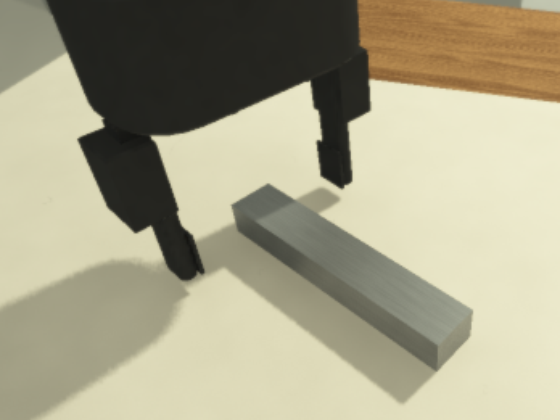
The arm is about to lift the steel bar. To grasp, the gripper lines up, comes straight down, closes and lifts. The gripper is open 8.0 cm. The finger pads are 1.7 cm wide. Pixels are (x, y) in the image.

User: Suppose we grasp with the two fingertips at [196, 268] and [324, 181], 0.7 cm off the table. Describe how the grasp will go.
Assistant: It's held firmly, and lifts cleanly.
